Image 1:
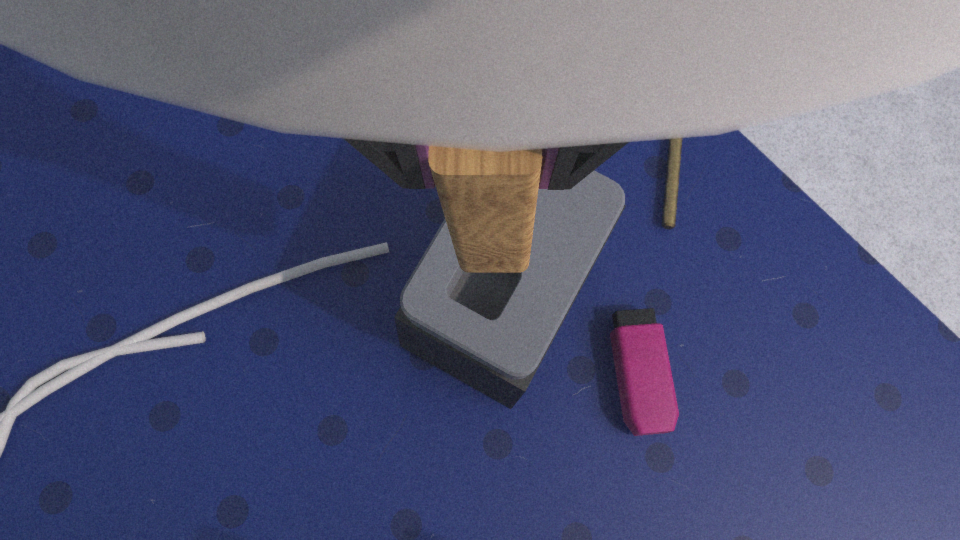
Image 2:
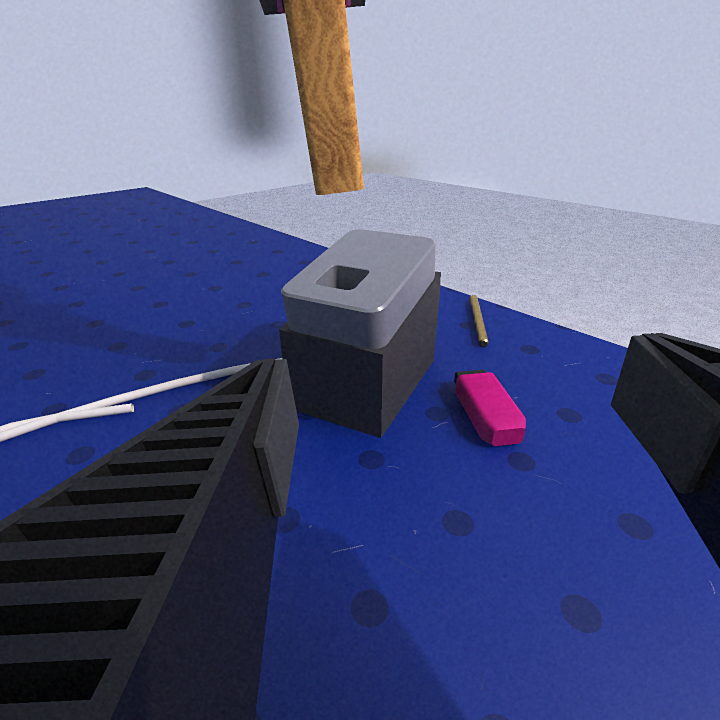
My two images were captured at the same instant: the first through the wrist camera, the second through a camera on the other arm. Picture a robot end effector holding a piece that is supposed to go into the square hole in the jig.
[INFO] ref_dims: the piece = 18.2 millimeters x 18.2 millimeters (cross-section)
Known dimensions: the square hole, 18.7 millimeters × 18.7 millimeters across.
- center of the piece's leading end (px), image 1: (494, 238)
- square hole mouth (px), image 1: (483, 282)
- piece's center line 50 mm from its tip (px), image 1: (488, 165)
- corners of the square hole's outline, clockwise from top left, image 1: (472, 242), (524, 271), (495, 323), (442, 293)
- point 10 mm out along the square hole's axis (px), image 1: (483, 276)
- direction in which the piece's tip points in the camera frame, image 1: [0.04, 0.23, 0.97]
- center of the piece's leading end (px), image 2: (339, 185)
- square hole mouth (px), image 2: (342, 276)
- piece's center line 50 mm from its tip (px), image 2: (317, 24)
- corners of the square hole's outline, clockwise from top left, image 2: (312, 283), (333, 264), (371, 270), (351, 290)
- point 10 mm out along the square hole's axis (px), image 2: (339, 255)
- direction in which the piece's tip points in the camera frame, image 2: [0.11, 0.79, 0.61]
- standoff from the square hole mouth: 37 mm
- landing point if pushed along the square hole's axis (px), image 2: (348, 271)
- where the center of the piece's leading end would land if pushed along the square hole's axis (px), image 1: (492, 268)
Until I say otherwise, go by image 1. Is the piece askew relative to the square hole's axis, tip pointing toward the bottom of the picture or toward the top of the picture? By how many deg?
down, 1.2 degrees
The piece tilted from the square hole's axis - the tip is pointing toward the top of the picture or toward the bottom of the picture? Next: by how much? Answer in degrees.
down, 1.2 degrees
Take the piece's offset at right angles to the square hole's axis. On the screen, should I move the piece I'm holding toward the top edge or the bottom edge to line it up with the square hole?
bottom
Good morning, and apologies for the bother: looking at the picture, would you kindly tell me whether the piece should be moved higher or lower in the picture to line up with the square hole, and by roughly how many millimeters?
Lower, by 5 mm
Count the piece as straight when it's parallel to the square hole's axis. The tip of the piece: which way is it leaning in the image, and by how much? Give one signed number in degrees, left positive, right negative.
-2.1°
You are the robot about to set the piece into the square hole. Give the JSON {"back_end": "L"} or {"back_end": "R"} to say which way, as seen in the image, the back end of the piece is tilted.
{"back_end": "L"}
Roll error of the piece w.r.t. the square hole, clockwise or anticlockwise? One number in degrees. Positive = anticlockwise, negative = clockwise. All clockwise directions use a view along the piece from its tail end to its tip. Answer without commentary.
29.0
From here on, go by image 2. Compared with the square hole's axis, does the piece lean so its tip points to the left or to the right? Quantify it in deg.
right, 2.1 degrees
